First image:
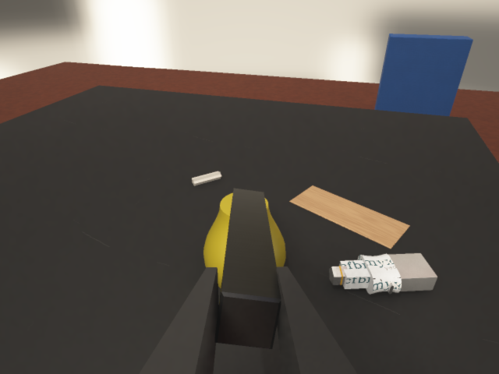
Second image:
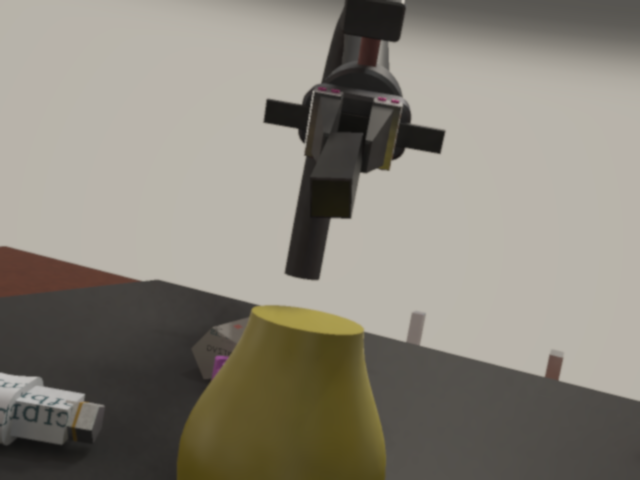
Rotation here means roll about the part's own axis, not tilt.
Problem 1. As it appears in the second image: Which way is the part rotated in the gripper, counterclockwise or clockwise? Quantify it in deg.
8.4° counterclockwise
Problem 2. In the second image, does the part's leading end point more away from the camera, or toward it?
toward
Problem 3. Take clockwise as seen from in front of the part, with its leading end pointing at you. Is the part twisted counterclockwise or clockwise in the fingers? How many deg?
8.4° counterclockwise
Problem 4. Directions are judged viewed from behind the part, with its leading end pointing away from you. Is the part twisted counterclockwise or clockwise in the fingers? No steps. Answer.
clockwise
